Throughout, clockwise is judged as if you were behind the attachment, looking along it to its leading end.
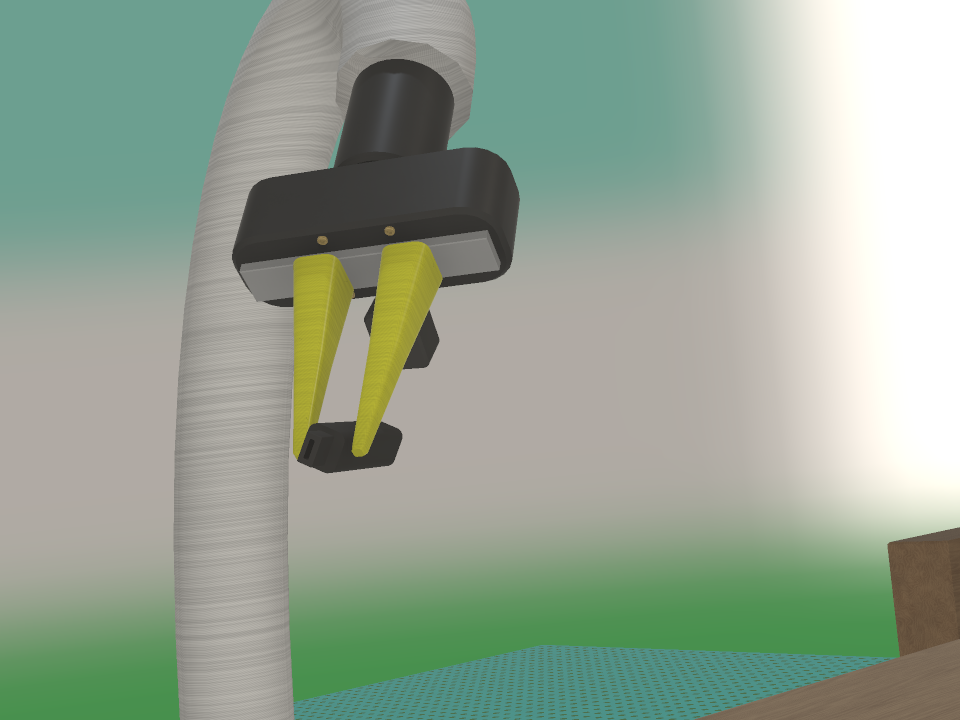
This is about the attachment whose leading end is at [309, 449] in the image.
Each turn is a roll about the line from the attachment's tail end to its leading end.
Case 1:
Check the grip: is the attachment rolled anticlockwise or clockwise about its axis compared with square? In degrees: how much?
27° anticlockwise
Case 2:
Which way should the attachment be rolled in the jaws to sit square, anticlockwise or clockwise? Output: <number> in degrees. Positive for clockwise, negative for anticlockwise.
27
